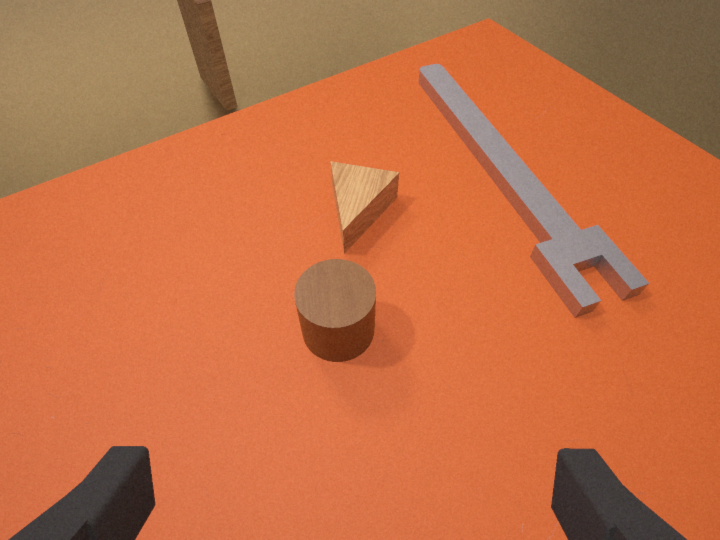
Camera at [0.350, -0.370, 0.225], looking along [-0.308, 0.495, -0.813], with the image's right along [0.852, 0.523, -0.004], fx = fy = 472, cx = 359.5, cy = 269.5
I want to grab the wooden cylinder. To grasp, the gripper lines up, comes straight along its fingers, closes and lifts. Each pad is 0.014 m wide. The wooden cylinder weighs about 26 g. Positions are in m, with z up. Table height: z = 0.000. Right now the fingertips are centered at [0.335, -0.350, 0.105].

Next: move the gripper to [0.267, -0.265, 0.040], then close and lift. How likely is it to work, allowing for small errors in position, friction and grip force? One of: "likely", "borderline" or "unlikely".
borderline

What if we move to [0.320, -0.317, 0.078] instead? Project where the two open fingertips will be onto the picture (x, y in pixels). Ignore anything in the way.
[224, 378] and [512, 379]

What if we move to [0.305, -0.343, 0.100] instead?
[100, 395] and [446, 397]
